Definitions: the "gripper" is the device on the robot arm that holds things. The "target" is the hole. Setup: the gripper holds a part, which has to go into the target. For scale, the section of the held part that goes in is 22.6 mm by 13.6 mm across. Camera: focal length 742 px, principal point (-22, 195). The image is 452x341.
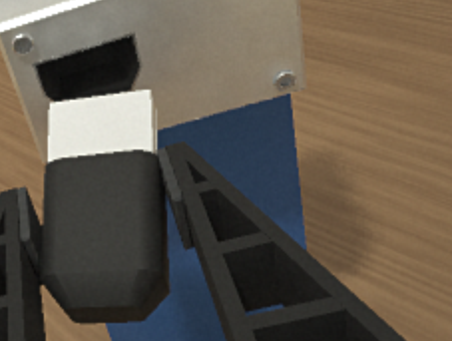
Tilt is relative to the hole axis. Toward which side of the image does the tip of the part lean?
Right
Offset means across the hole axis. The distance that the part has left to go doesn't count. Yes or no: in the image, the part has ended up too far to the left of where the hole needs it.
No
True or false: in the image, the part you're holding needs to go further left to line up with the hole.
True
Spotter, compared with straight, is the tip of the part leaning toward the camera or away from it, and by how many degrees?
Toward the camera, 22.8°
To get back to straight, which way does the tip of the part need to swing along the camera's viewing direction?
Away from the camera
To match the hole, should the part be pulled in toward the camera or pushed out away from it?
Pulled in
